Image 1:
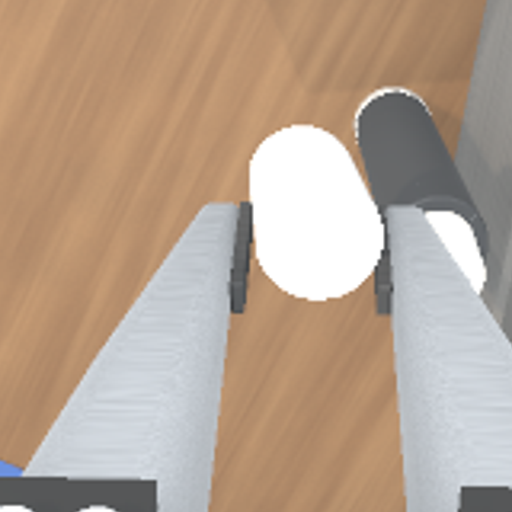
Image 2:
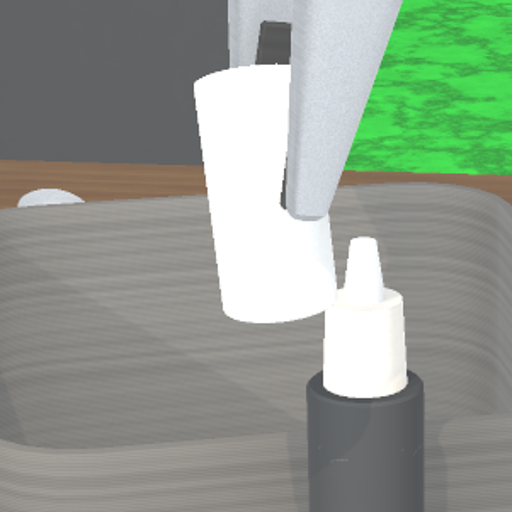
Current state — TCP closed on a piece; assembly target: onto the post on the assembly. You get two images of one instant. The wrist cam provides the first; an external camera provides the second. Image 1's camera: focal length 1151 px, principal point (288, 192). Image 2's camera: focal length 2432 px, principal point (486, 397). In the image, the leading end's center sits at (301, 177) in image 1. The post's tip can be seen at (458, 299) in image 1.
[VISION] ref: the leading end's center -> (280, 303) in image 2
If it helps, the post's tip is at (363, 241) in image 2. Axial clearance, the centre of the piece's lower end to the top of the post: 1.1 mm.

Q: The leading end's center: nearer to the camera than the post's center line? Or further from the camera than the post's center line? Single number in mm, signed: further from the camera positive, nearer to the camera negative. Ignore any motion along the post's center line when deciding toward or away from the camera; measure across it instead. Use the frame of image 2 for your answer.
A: -36.2
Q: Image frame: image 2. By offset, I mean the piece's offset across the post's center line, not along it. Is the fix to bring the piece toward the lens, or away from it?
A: Away from the lens, 36.2 mm.
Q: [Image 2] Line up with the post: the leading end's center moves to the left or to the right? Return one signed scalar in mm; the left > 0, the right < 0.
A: -14.4
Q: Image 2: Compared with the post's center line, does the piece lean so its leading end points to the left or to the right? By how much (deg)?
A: Right, 5°
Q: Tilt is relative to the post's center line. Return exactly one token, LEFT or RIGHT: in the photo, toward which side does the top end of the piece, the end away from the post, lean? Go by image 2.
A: LEFT
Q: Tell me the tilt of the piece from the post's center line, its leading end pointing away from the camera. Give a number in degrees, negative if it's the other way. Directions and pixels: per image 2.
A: -1
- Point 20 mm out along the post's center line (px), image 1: (477, 347)
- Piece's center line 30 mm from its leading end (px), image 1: (314, 223)
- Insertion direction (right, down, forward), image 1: [-0.02, -0.33, 0.94]
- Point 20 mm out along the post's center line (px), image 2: (362, 133)
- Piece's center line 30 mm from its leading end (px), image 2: (259, 128)
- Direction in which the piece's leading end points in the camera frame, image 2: [0.09, 0.93, 0.36]
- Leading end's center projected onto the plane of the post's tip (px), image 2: (281, 309)
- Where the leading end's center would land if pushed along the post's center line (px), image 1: (301, 175)
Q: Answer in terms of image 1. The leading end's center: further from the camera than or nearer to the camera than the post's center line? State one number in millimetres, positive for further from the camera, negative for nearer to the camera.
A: -31.9
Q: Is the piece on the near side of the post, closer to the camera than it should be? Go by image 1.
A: Yes
